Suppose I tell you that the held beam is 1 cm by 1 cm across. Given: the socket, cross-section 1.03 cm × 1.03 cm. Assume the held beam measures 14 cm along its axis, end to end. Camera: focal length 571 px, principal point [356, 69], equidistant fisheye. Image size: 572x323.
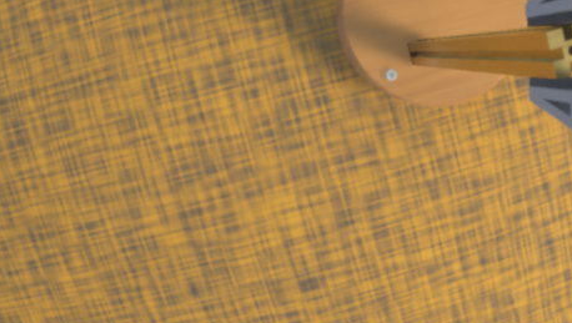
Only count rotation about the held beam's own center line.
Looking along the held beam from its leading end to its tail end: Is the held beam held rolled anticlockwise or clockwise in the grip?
clockwise
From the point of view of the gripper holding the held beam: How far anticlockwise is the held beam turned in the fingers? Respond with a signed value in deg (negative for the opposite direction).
+12
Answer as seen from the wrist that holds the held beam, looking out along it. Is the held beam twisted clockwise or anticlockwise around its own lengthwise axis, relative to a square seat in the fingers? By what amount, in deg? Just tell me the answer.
anticlockwise, 12°
